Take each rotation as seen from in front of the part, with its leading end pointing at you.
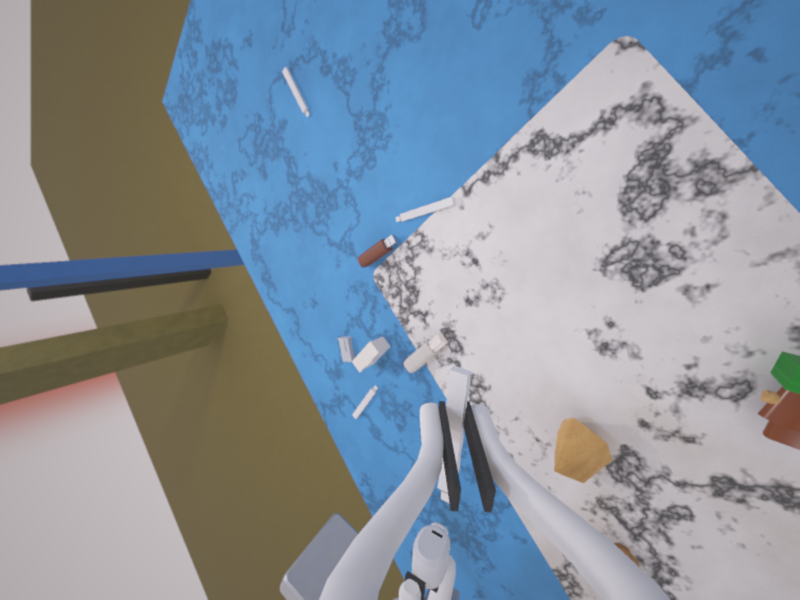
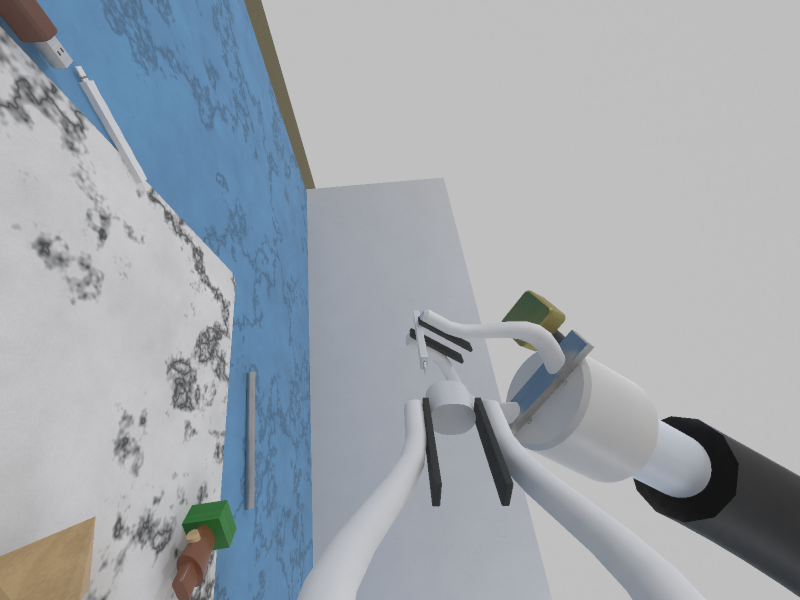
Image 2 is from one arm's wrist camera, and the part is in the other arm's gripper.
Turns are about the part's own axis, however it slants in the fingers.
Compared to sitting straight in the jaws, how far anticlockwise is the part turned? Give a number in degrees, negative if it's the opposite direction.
31
